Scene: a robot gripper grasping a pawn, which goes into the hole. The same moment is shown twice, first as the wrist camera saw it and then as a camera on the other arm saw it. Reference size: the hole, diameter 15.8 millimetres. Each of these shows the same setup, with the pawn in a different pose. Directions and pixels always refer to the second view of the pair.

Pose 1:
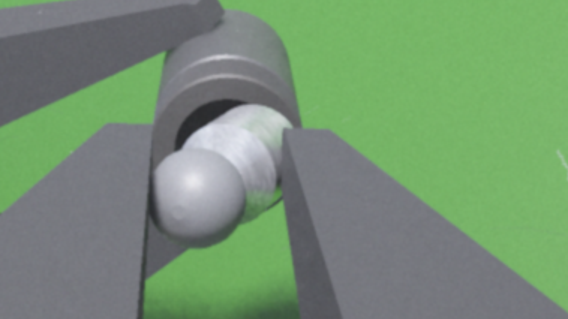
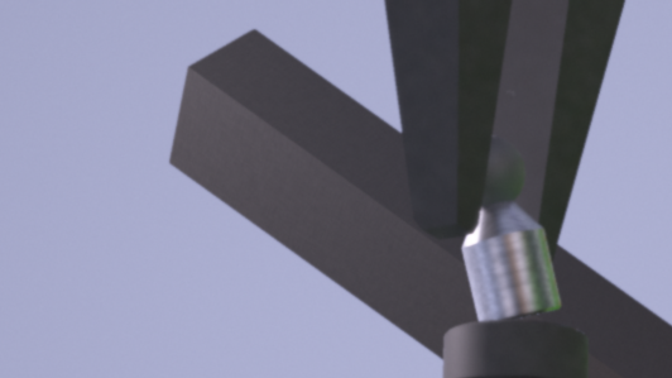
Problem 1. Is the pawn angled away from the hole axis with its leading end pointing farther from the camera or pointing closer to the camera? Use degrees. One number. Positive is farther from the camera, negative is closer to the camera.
14.5

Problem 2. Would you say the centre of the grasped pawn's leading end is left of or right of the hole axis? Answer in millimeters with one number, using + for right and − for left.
0.8

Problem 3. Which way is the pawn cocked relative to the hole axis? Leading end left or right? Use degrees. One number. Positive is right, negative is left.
14.3

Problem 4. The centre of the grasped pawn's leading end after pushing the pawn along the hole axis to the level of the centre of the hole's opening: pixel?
(520, 343)

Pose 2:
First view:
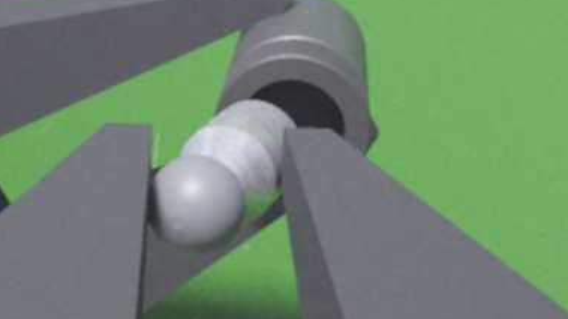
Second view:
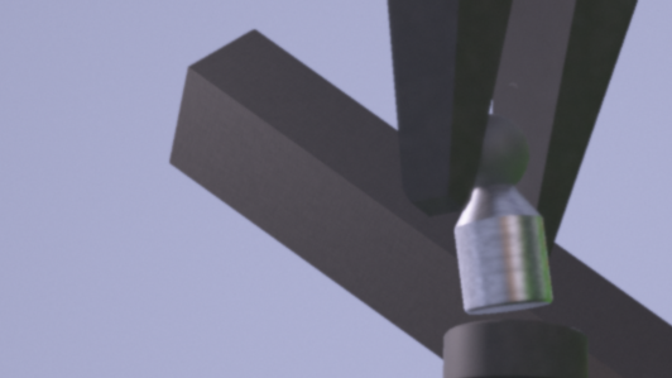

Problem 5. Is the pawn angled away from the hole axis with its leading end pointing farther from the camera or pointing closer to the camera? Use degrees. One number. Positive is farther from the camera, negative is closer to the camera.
11.5

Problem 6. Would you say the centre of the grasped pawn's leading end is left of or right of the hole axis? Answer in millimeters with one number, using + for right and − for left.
-1.2

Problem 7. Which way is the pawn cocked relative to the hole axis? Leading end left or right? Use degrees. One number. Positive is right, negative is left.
8.6

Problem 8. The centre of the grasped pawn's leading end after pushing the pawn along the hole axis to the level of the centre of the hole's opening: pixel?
(508, 329)

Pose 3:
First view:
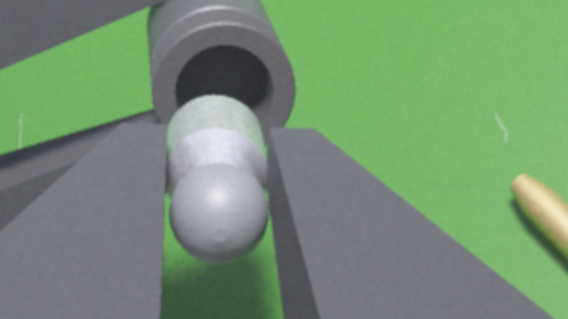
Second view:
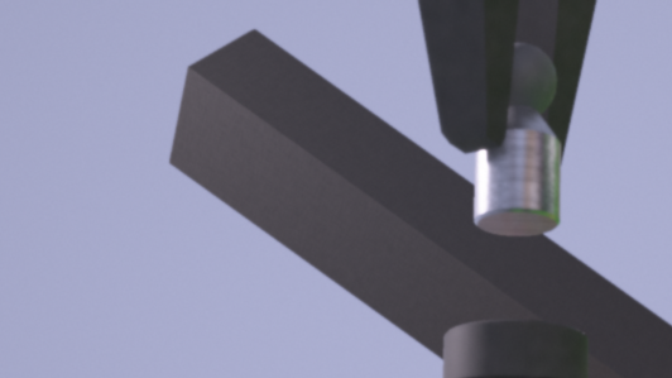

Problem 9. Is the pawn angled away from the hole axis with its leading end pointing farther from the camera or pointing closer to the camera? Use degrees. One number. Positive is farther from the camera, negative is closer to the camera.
3.0

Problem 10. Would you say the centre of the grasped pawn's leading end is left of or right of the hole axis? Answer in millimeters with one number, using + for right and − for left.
-0.2

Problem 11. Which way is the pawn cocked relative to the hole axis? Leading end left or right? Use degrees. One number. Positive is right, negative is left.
0.4

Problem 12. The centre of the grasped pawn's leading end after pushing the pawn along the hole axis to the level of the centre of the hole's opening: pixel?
(514, 332)

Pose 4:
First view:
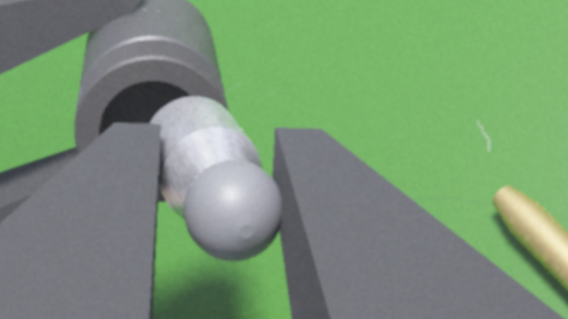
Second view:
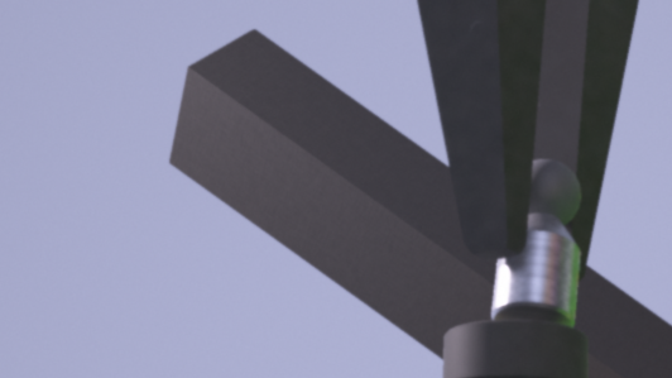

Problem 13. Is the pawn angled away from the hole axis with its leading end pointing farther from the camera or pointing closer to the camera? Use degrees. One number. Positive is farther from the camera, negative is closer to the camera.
-9.4

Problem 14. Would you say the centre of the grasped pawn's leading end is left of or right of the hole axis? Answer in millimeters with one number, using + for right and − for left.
2.7

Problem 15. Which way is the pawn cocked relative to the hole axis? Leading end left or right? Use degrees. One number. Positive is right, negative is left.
-4.3

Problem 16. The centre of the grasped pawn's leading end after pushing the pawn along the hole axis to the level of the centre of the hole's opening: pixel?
(532, 344)

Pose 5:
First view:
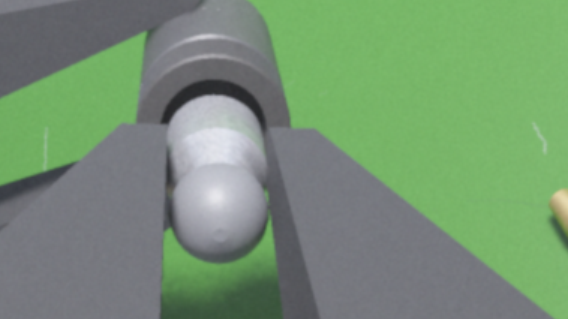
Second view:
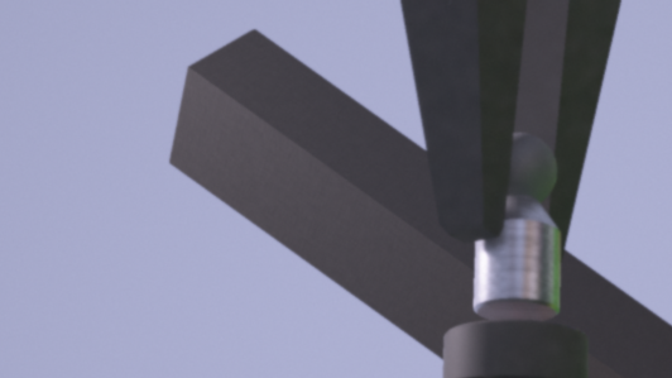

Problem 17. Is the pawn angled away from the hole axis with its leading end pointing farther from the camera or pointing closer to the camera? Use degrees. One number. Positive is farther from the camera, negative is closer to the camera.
0.0

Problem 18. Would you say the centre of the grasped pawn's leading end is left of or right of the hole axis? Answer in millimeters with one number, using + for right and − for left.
0.0

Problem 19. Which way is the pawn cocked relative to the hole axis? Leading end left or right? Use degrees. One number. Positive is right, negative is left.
0.0

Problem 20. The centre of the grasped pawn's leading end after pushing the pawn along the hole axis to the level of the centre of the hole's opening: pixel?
(516, 337)
